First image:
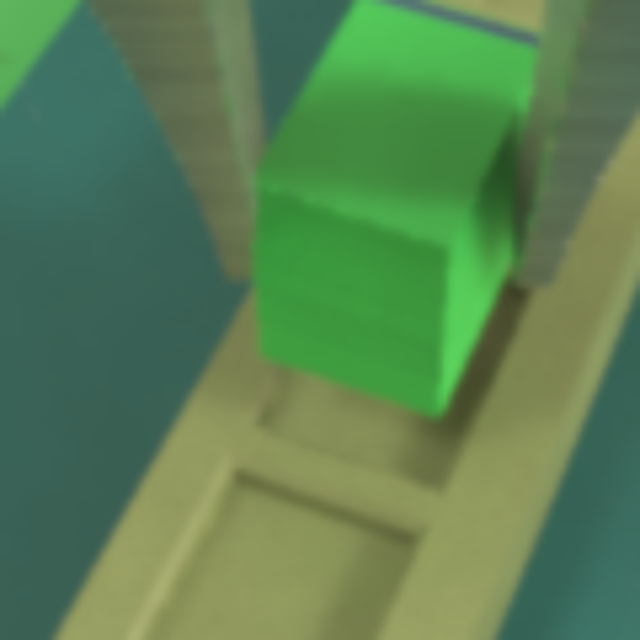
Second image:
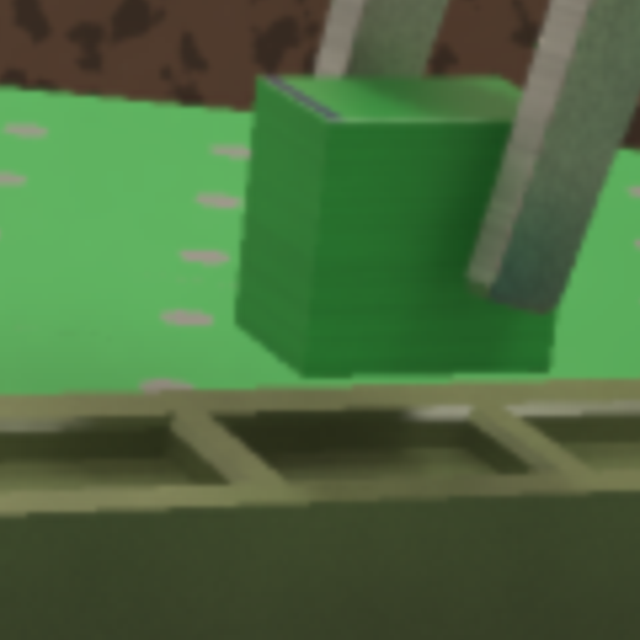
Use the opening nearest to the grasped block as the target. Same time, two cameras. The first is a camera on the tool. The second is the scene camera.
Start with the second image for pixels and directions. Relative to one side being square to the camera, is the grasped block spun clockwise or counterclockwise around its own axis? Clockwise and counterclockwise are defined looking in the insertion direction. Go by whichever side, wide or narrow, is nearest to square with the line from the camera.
counterclockwise
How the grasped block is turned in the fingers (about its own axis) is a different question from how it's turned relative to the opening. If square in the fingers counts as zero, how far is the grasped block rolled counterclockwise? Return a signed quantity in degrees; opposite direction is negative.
-21
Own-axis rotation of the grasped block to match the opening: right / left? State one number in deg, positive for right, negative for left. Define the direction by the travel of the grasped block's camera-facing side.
0
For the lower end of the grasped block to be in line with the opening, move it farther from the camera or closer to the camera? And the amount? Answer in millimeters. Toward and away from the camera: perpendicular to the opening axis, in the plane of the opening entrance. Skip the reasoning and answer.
farther, 0.1 mm
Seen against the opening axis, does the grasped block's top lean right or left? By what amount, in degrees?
0 deg
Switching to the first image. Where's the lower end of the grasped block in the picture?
[400, 284]
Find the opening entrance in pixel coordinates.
[397, 344]
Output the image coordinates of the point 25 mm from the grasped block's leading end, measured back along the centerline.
[405, 130]
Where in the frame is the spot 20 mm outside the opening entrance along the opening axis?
[400, 234]
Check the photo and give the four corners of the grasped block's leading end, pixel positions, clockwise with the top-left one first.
[366, 163], [532, 215], [438, 419], [260, 357]
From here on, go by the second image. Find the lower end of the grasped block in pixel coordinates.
[390, 348]
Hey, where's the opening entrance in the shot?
[383, 442]
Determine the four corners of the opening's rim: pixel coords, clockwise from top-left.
[219, 416], [467, 408], [550, 469], [292, 478]
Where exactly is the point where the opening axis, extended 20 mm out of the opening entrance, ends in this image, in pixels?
[401, 270]
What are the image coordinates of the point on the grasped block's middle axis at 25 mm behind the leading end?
[413, 130]
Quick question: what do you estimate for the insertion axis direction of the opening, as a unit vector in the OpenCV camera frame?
[-0.07, 0.96, 0.27]
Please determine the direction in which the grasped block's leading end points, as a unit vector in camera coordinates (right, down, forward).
[-0.08, 0.96, 0.26]
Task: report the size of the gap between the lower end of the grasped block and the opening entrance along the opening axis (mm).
11.0 mm
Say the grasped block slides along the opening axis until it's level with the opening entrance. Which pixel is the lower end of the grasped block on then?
[380, 442]
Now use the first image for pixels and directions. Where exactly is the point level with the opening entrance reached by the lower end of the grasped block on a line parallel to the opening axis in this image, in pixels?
[398, 342]
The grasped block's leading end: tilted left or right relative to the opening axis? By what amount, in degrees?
0 deg
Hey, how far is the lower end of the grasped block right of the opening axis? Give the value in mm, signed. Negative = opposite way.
+0.1
